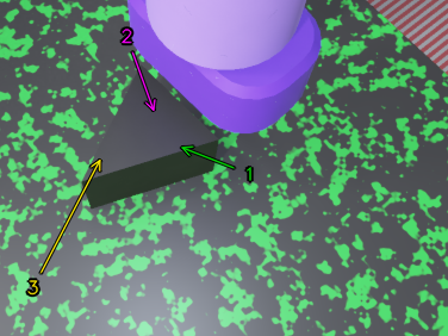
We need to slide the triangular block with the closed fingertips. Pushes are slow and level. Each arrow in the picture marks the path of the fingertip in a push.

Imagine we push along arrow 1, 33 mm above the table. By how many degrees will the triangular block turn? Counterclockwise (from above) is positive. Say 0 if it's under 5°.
25
